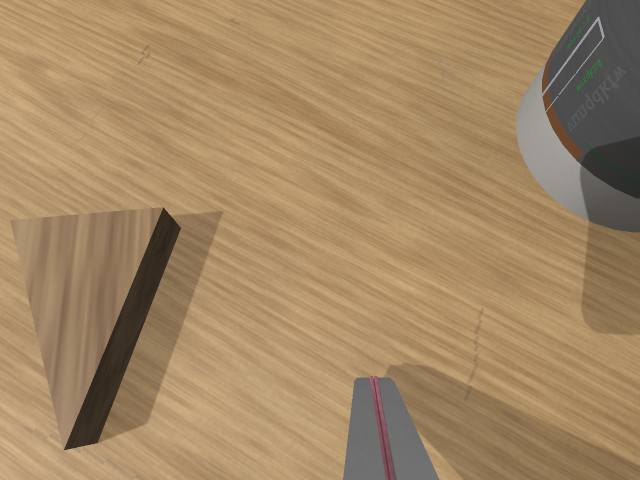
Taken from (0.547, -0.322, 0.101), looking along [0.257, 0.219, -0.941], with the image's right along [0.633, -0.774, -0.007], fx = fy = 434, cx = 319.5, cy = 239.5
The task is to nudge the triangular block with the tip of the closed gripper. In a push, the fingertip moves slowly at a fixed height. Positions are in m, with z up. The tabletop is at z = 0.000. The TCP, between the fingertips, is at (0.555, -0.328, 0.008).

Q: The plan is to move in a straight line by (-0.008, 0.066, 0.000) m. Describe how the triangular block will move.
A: It slides, and turns counterclockwise by about 30° (seen from above).
